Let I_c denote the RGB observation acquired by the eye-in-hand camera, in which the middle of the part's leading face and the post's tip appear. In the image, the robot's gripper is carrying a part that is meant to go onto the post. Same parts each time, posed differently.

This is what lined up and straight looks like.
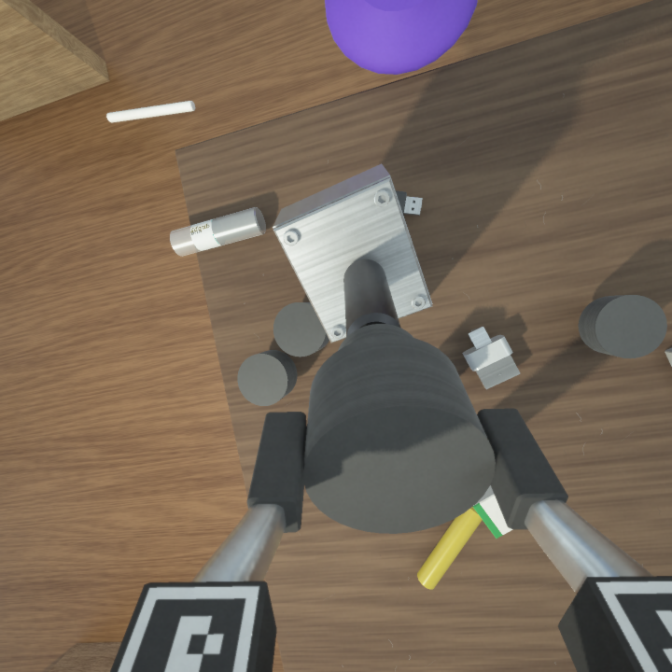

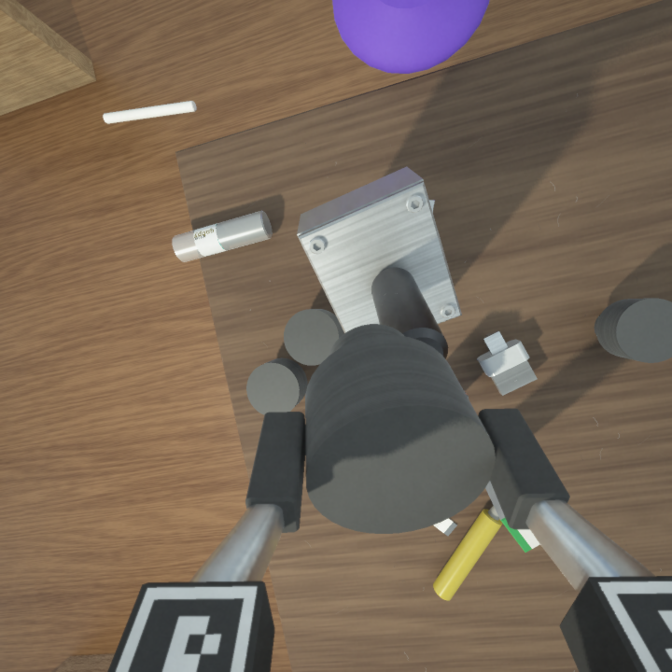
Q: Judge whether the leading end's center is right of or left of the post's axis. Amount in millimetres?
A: Left, 14 mm
